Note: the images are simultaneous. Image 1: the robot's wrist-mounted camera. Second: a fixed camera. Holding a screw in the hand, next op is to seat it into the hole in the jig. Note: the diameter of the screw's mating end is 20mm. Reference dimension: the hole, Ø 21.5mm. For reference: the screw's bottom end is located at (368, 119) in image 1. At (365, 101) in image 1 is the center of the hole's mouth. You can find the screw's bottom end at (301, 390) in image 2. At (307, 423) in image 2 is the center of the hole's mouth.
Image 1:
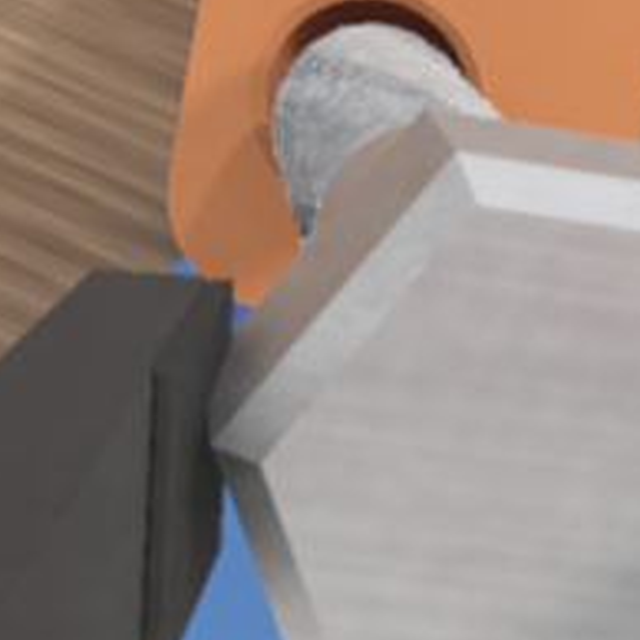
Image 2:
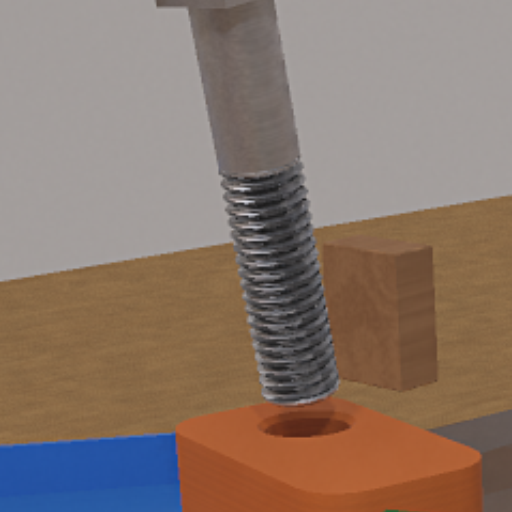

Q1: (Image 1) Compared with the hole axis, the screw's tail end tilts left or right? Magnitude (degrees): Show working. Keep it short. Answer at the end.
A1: Tip at (368, 119)
50 mm back along its center line: (425, 220)
If it were straight, that would be at (299, 267)
The difference has a component of 124.2 px right
At about 12.74 px/mm, that's 124.2 / 12.74 = 9.7 mm
Its tail end leans asin(9.7 / 50) = 11° that way, so its tip points left
So: 11 degrees right
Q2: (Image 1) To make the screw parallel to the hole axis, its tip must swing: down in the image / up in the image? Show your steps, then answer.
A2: Tip at (368, 119)
50 mm back along its center line: (425, 220)
If it were straight, that would be at (299, 267)
The difference has a component of 43.8 px up in the image
At about 12.45 px/mm, that's 43.8 / 12.45 = 3.5 mm
Its tail end leans asin(3.5 / 50) = 4° that way, so its tip points down in the image
So: up
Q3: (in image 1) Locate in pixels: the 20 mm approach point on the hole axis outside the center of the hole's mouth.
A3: (343, 147)
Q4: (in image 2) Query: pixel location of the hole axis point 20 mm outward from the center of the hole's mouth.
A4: (302, 345)
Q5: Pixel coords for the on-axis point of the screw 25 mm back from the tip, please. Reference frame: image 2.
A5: (284, 297)
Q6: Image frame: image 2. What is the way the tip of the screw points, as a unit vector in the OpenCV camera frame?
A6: [0.11, 0.86, 0.49]
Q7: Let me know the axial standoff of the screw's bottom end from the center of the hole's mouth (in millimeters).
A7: 8.8
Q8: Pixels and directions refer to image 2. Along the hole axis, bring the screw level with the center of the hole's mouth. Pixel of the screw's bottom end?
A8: (303, 424)
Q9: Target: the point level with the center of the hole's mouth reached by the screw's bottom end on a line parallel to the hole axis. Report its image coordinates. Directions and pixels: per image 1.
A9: (377, 99)
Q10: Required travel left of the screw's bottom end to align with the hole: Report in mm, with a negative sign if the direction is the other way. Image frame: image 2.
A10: -0.9
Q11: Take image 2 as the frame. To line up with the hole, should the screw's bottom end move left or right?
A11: right
